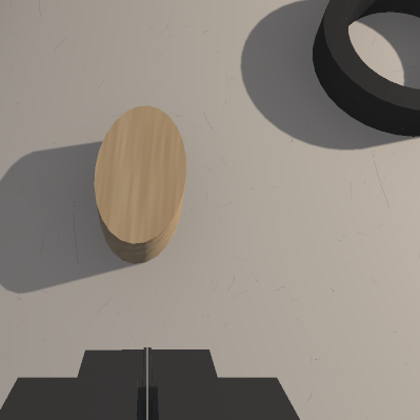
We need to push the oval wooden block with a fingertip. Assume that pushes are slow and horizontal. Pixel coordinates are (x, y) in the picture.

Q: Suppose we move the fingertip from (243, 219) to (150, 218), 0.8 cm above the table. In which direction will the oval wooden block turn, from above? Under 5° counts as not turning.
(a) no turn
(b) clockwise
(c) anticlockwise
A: b

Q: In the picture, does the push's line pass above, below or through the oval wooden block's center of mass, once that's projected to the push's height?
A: Below it
